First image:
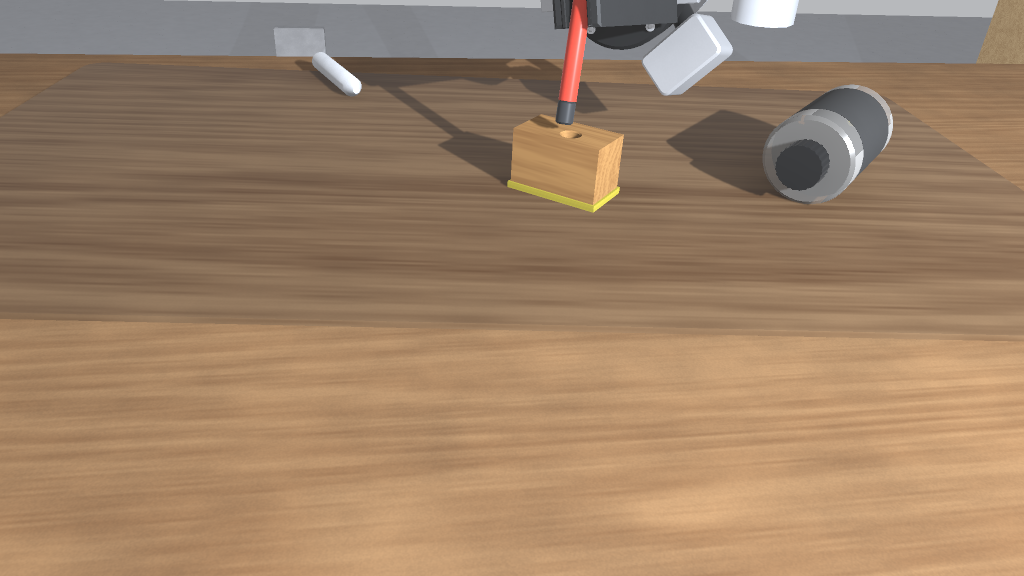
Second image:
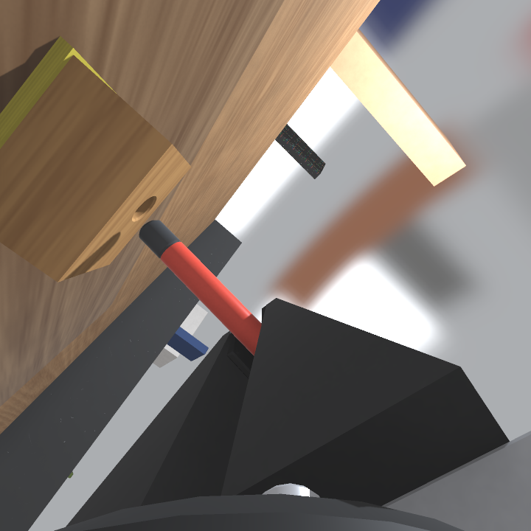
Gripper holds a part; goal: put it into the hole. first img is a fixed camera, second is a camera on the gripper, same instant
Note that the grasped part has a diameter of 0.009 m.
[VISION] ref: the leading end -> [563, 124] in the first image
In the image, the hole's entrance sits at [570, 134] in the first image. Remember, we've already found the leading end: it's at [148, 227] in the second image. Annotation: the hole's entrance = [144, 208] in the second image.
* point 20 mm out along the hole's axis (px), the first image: [574, 95]
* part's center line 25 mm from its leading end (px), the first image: [571, 72]
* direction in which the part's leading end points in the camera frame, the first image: [-0.13, 0.95, 0.29]
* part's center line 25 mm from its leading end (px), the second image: [199, 279]
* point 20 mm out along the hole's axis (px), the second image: [192, 248]
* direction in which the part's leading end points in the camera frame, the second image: [-0.71, -0.71, 0.06]
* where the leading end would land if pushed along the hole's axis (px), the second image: [137, 218]
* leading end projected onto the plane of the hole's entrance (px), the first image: [563, 132]
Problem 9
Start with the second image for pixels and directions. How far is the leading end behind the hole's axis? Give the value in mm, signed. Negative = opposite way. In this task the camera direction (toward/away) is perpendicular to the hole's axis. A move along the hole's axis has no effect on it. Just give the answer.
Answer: 1.4
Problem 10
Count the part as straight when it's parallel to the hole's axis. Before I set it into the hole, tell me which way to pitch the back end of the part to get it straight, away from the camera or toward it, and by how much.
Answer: Away from the camera by 14°
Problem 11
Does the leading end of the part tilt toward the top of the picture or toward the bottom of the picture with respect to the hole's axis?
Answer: up
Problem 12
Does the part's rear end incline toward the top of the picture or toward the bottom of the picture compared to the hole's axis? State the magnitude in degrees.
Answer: 6° down
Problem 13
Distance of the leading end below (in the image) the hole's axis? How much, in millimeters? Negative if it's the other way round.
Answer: 4.0
